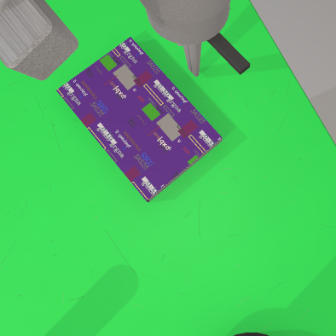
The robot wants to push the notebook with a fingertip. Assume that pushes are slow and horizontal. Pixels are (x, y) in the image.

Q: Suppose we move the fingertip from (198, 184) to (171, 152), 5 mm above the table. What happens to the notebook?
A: It slides along with almost no turn.
